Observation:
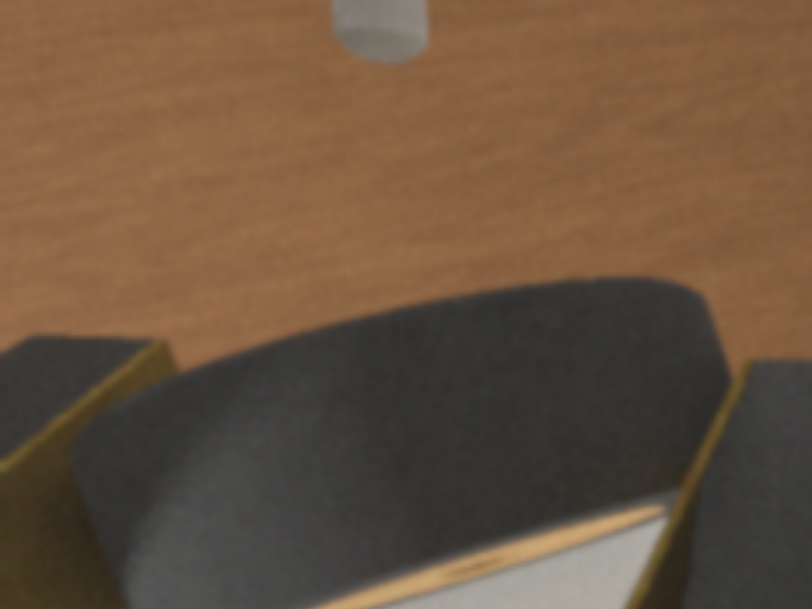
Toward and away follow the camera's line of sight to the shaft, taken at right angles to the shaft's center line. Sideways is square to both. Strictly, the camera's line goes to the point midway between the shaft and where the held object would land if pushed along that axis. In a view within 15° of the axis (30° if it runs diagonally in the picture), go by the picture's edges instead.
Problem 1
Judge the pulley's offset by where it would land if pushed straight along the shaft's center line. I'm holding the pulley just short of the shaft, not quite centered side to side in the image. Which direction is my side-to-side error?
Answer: Rightward.
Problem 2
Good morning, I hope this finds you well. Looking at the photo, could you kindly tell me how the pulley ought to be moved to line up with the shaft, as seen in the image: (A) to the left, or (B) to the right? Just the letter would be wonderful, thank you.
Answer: A
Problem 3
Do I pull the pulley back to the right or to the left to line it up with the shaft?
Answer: left
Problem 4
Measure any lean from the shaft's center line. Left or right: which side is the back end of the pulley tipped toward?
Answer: Right
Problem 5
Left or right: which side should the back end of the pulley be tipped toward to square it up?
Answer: Left
